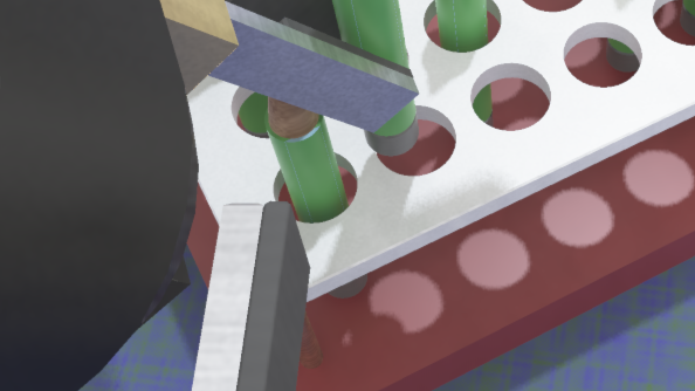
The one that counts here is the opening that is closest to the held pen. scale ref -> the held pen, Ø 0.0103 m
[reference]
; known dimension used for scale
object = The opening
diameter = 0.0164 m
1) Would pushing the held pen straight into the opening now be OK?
Not yet. Swing the held pen's top 3 deg away from the viewer, pivoting on its lower end. Shift the held pen 4.1 mm to the right and 2.4 mm away from the viewer. Then slide it straight in.
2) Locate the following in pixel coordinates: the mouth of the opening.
[415, 140]
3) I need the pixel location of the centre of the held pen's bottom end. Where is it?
[392, 134]
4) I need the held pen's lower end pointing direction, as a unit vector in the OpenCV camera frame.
[-0.02, 0.43, 0.90]
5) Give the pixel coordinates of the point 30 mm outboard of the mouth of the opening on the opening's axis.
[401, 54]
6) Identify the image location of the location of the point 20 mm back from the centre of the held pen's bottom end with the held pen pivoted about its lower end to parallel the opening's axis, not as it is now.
[381, 76]
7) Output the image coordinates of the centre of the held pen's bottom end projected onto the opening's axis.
[411, 120]
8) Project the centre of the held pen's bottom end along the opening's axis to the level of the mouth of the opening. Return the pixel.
[396, 154]
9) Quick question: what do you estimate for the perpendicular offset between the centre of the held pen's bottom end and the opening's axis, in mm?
4.8
